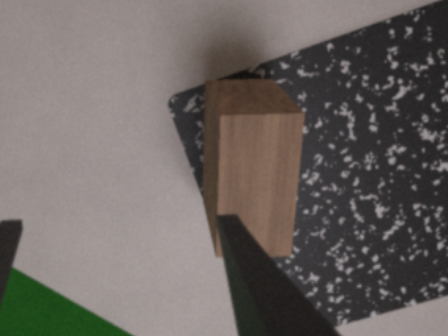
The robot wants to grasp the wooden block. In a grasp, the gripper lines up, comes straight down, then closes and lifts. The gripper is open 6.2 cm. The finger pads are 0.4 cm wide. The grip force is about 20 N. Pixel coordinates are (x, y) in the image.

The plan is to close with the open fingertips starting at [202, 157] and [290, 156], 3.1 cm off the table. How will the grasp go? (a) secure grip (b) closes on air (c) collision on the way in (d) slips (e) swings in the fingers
a
